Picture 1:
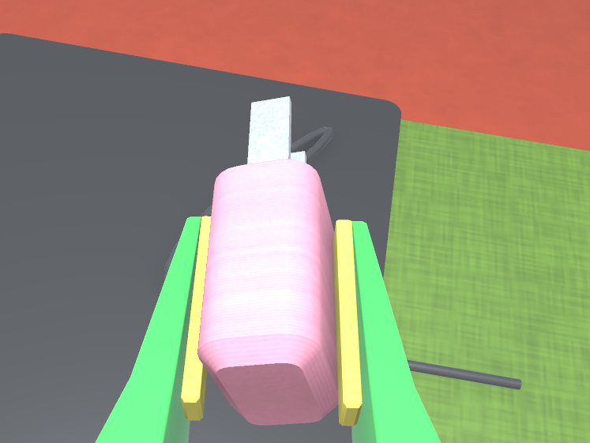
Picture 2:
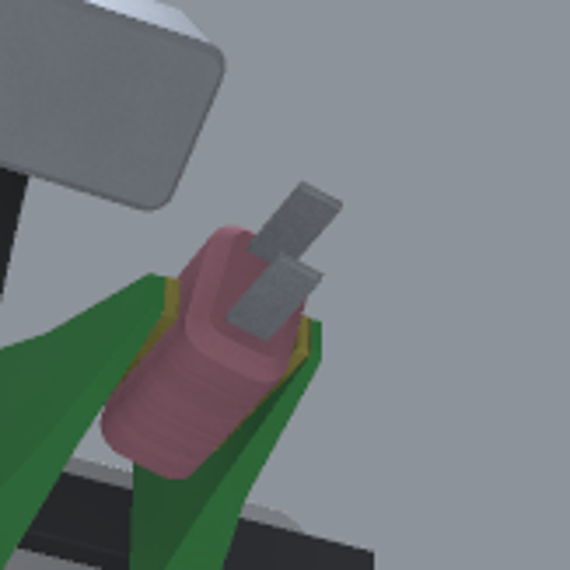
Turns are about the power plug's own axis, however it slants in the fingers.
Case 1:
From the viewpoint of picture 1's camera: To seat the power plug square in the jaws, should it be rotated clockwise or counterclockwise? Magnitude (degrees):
14 deg clockwise
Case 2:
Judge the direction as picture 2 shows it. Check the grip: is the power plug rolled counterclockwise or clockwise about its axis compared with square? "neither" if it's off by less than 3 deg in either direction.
clockwise
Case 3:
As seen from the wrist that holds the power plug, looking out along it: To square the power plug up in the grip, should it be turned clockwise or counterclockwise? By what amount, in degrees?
14 deg clockwise
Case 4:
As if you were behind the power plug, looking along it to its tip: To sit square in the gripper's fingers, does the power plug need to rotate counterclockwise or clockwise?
clockwise
